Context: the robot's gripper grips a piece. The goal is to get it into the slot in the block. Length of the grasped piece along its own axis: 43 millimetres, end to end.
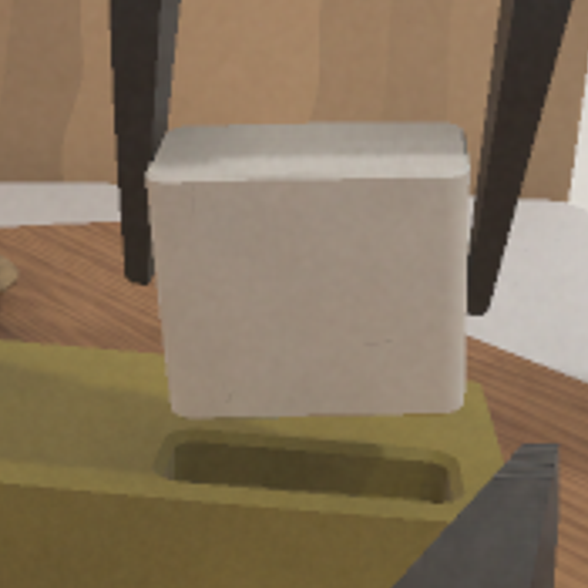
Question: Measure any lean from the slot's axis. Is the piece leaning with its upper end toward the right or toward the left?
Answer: Its upper end is leaning toward the left.
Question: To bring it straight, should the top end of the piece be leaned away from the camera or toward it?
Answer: Lean it 15.2 degrees away from the camera.
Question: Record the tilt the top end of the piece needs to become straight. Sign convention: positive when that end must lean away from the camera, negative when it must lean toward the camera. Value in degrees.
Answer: 15.2°
